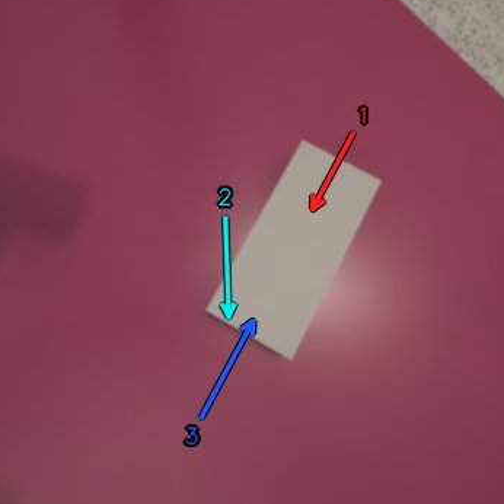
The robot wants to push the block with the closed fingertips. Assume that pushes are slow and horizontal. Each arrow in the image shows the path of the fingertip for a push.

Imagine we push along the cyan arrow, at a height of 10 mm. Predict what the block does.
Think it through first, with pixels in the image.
The push goes from [225, 217] to [228, 316].
In the image, it goes mostly down.
The center of mass is at [293, 247].
The push's line passes left of the center of mass.
Pushing down, left of the center of mass, turns it counterclockwise.
Answer: It slides, and turns counterclockwise by about 10° (seen from above).
